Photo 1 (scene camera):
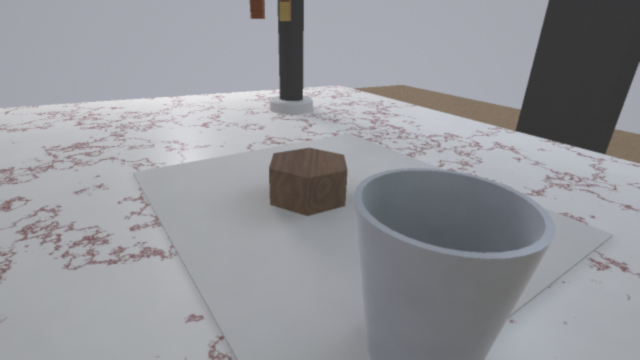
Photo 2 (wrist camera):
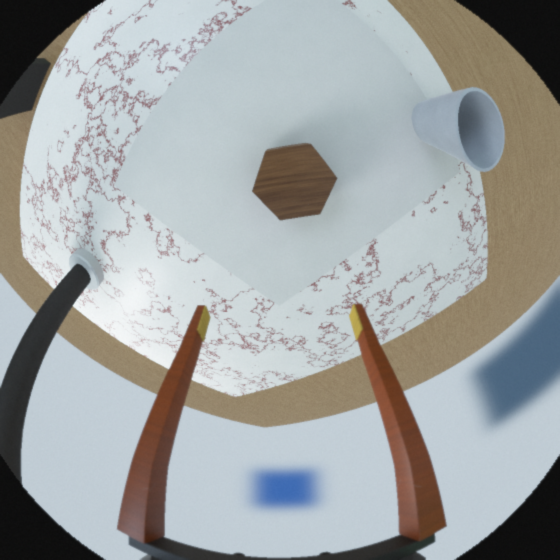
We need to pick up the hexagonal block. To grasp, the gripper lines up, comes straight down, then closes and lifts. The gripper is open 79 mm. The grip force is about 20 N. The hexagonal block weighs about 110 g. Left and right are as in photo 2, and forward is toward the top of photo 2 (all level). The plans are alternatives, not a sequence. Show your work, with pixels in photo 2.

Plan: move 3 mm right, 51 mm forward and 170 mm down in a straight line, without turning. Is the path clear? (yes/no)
Path of the gripper's tip: [279, 312] to [281, 164]
Height above the table: 164 mm to -5 mm
After 133 mm, a finger hits the hexagonal block at [321, 188].
Answer: no

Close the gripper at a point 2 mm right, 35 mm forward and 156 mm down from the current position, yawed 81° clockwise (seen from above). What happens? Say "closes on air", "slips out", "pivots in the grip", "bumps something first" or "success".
Open fingertips: [274, 145] and [285, 211]
Their height above the table: 9 mm
Way in: clear.
The fingers overlap it by 29 mm from their tips.
Width at the pads: 73 mm
Once gripped, the pads press on it head-on.
Weight: about 110 g
Center of mass: [293, 179], 14 mm horizontally from the middle of where it's gripped
The pads can hold that.
Answer: success

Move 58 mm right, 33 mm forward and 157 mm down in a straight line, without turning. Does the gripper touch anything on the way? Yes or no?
Path of the gripper's tip: [279, 312] to [330, 182]
Height above the table: 164 mm to 7 mm
After 138 mm, a finger hits the hexagonal block at [286, 189].
Answer: Yes

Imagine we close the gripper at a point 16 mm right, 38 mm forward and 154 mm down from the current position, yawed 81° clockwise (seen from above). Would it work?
Open fingertips: [288, 142] and [298, 210]
Their height above the table: 11 mm
Way in: clear.
The fingers overlap it by 28 mm from their tips.
Width at the pads: 73 mm
Once gripped, the pads press on it head-on.
Weight: about 110 g
Center of mass: [293, 179], 1 mm horizontally from the middle of where it's gripped
The pads can hold that.
Answer: Yes.
